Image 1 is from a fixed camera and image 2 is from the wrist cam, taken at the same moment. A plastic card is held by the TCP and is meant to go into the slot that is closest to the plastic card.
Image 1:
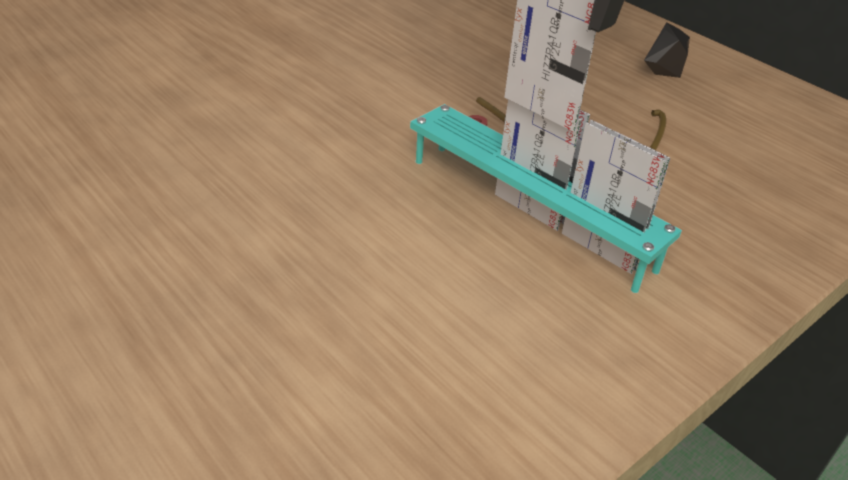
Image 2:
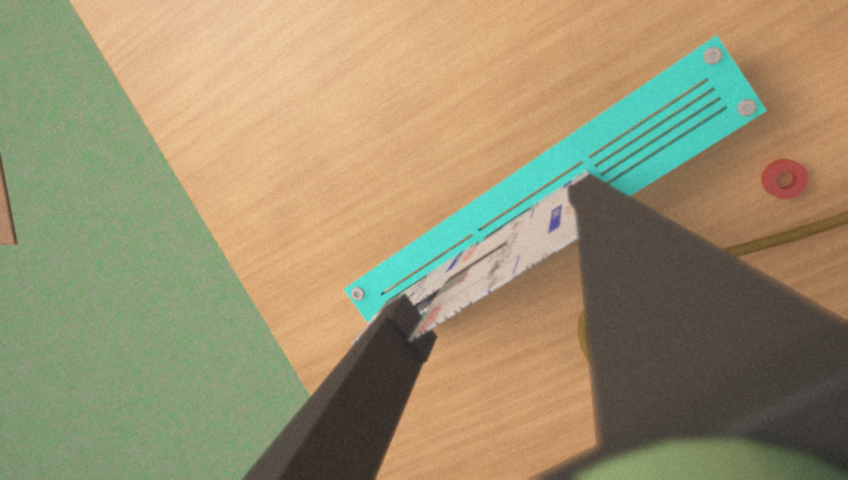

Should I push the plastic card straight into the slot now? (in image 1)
Yes. It's lined up and straight, so guide it straight in.
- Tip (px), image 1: [538, 114]
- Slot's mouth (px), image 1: [528, 173]
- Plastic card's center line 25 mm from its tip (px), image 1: [545, 77]
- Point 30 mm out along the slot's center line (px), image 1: [535, 134]
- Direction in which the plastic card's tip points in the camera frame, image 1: [-0.05, 0.76, 0.65]
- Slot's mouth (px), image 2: [528, 197]
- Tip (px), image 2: [520, 218]
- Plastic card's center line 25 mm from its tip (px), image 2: [514, 233]
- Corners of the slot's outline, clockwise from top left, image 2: [479, 228], [579, 161], [581, 164], [480, 230]
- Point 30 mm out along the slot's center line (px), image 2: [523, 210]
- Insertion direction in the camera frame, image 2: [0.23, -0.24, 0.94]
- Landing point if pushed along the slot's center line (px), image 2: [528, 197]
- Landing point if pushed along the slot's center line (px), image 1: [528, 173]
